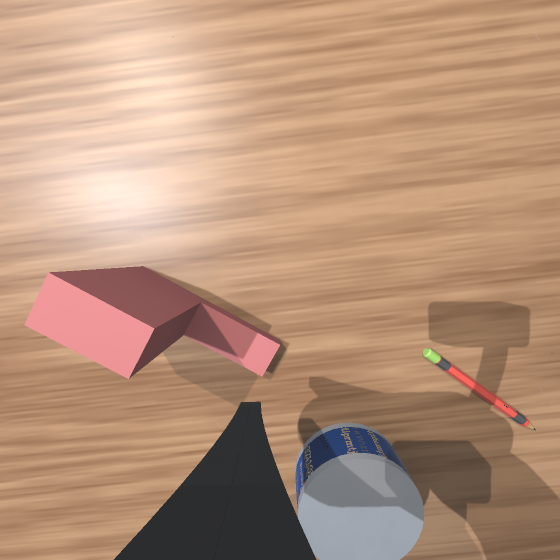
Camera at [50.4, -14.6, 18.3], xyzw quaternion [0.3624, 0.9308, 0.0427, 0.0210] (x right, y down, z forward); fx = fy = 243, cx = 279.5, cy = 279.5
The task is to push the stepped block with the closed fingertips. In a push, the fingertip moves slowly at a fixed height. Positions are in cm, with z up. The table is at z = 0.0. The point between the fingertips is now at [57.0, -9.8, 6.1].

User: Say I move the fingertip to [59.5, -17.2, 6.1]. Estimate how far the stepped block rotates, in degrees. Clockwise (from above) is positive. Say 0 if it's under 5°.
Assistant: 11

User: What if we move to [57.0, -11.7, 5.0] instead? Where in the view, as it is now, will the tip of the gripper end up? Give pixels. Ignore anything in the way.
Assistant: [230, 371]

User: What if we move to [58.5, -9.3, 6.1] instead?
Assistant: [237, 430]
